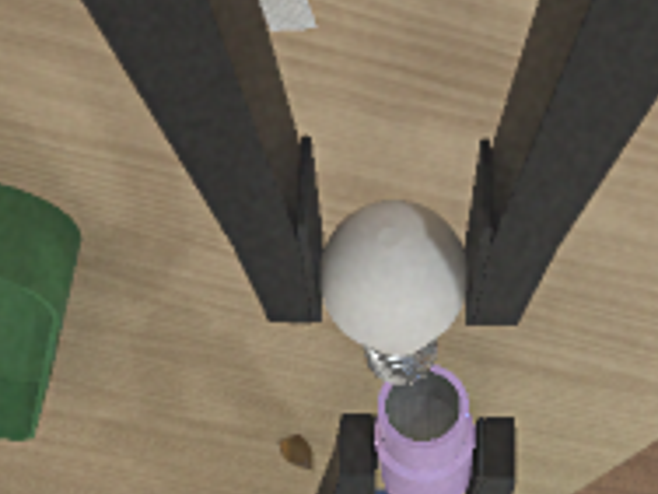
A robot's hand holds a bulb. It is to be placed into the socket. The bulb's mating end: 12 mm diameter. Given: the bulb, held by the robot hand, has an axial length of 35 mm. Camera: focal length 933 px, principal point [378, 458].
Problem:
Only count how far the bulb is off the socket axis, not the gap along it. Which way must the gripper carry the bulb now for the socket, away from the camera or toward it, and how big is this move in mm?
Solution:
Toward the camera, 4.0 mm.

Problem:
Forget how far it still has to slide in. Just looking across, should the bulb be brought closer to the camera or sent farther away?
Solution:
closer

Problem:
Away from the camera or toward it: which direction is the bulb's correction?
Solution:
Toward the camera.

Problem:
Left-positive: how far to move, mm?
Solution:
-3.0 mm

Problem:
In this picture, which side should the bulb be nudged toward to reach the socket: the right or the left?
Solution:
It should be nudged toward the right.

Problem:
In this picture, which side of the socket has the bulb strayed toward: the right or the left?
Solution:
It has strayed toward the left.
